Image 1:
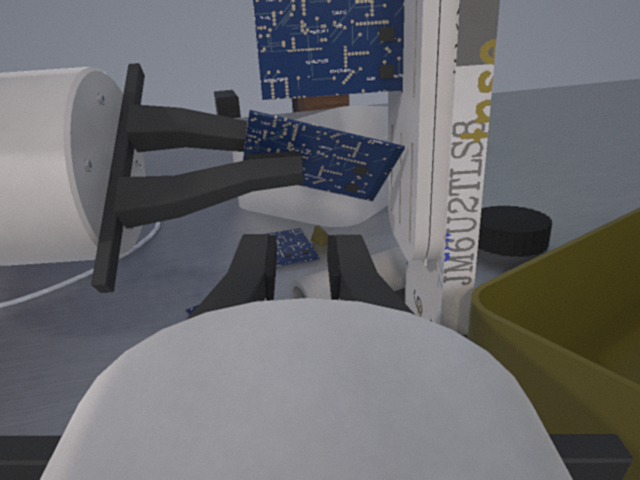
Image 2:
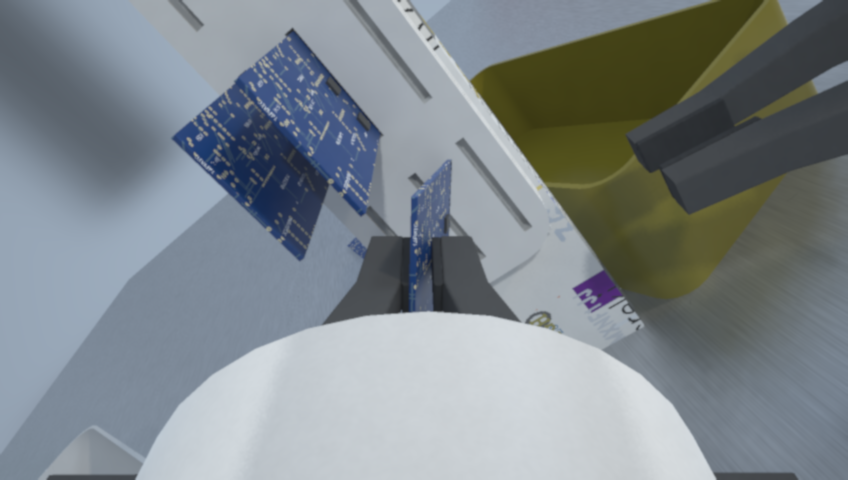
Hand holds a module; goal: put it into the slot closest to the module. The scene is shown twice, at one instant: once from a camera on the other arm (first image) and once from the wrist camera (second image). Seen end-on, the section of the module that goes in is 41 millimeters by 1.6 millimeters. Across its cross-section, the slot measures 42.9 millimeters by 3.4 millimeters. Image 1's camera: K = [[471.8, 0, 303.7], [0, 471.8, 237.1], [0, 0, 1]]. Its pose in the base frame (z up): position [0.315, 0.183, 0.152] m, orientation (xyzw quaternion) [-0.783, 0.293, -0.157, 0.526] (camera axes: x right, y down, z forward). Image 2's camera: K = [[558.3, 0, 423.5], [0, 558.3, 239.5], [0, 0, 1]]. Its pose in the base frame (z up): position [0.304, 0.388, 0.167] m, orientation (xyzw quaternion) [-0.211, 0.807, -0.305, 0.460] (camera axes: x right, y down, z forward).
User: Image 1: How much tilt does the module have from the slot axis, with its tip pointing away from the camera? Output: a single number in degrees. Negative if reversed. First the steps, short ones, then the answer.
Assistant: If it were straight, the module would be seen about 80° from end-on
It's seen about 76° from end-on
Its tail end leans 80 - 76 = 4° towards the camera, so its tip points away from the camera
Final answer: +4
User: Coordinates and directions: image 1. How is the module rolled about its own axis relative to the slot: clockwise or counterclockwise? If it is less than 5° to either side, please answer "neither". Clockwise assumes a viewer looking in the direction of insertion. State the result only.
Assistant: clockwise
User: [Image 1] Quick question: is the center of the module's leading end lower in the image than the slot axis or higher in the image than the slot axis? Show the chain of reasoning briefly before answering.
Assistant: Tip at [387, 176], slot at [400, 180]
Gap along the axis ≈ 5.9 mm
Pushed straight in, it lands at [401, 175]
Its miss has a component of 5.4 px up in the image
Scale that way ≈ 2.25 px/mm
Offset = 5.4 / 2.25 = 2.4 mm
Final answer: higher
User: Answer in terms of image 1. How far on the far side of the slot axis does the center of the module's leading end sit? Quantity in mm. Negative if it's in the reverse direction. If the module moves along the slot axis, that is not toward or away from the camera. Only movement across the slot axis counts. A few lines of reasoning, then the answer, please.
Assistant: Image 1: tip at [387, 176], slot at [400, 180]
Image 2: tip at [447, 218], slot at [448, 218]
Let g be the gap along the axis, d the offset away from image 1's camera, and s the offset downward in image 1
s ≈ -2.4 mm
In image 1 it looks 5.4 mm out along the axis: 0.98 g + 0.2 d = 5.4
In image 2 it looks -0.3 mm across the axis (right is positive): -0.67 d + 0.75 s = -0.3
Solving: g = 6.0 mm, d = -2.2 mm
Final answer: -2.2
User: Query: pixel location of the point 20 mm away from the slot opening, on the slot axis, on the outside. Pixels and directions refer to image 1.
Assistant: [356, 183]
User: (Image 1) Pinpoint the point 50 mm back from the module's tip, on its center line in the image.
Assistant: [277, 151]
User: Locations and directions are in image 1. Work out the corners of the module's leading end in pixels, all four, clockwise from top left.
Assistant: [405, 146], [405, 149], [373, 201], [373, 198]
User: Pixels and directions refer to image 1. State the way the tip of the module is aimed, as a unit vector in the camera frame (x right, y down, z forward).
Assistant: [0.97, 0.20, 0.11]
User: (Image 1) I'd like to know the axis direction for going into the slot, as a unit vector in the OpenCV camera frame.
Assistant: [1.00, -0.07, 0.00]
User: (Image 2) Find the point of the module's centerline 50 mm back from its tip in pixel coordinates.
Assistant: [422, 263]
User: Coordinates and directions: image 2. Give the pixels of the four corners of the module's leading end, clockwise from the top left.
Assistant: [447, 159], [452, 160], [447, 274], [443, 273]
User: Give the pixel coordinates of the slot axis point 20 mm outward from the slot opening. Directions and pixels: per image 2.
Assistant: [451, 246]
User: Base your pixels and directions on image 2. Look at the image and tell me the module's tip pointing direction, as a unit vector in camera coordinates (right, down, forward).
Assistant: [0.17, -0.27, 0.95]
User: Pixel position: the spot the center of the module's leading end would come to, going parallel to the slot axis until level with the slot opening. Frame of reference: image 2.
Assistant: [446, 211]
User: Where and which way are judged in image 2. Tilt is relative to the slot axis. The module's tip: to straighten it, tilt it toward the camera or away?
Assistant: Toward, by 14°.
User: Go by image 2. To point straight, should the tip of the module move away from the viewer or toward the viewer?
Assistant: toward
